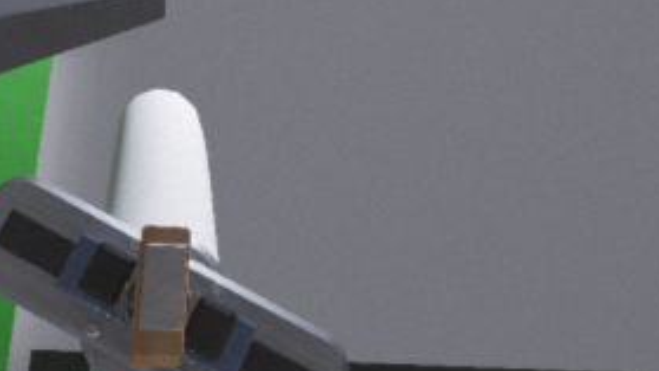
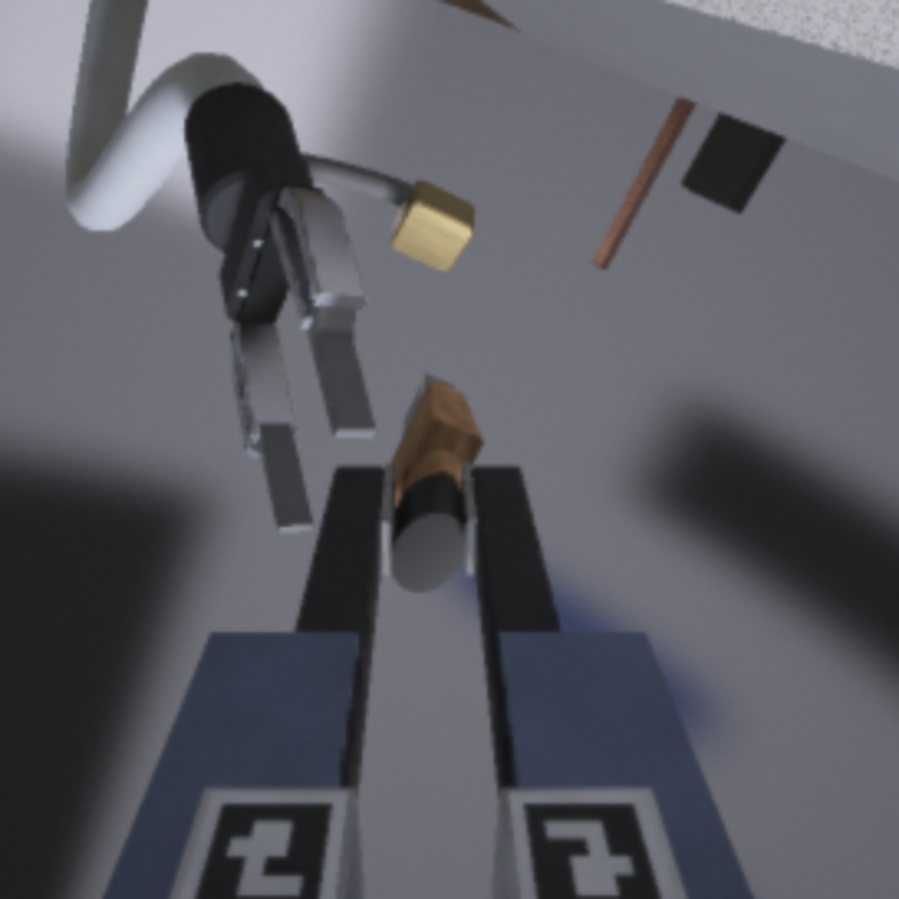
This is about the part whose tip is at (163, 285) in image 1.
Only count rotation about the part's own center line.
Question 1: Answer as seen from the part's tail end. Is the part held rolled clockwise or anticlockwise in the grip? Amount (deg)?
24° clockwise
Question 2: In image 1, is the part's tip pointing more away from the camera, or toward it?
Toward
